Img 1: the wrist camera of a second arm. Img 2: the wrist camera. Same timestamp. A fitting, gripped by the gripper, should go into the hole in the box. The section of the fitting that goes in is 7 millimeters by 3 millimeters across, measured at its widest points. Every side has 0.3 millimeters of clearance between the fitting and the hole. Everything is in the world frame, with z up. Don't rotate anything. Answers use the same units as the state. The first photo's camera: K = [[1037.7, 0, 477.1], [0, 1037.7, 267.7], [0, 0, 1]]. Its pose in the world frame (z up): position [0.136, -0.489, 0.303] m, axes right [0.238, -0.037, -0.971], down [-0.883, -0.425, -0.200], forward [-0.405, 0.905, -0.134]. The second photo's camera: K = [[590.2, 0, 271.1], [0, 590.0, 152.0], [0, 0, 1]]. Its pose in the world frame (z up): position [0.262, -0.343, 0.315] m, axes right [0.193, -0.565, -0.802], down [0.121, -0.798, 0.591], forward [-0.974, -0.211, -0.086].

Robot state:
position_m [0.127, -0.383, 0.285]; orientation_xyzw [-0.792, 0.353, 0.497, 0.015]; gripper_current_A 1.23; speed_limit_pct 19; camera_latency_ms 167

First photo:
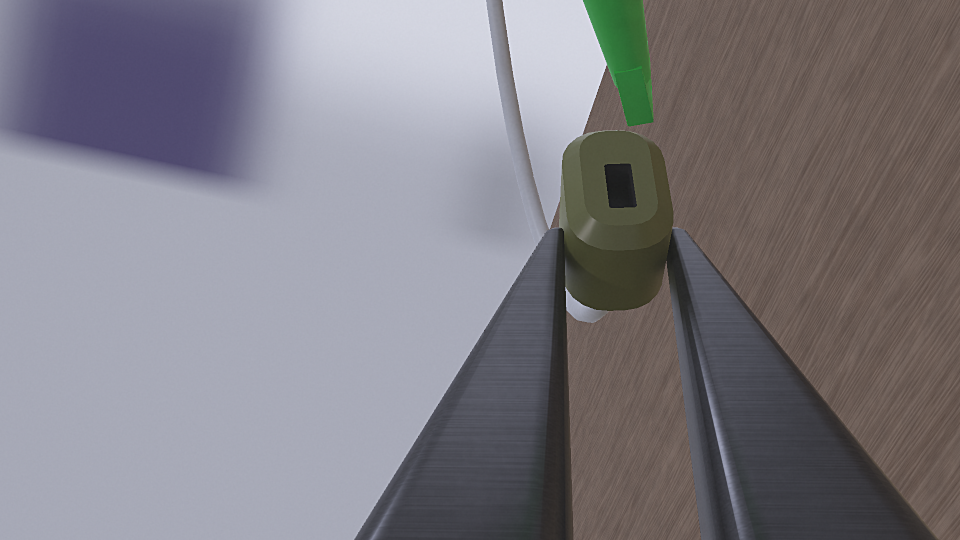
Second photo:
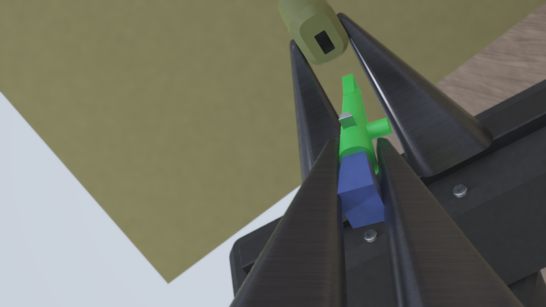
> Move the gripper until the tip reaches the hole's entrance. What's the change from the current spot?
[-0.014, 0.012, -0.004]

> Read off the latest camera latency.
167 ms
